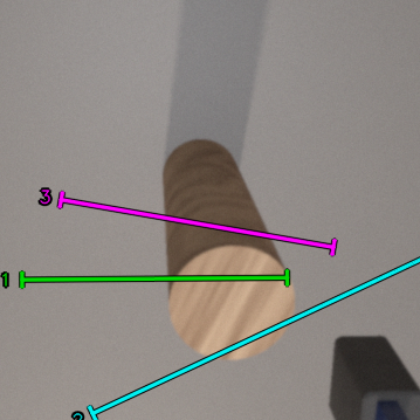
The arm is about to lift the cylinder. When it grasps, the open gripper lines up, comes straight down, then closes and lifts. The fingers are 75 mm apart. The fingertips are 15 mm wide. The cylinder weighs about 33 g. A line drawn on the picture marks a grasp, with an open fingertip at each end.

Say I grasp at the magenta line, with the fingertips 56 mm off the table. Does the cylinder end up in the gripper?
Yes.
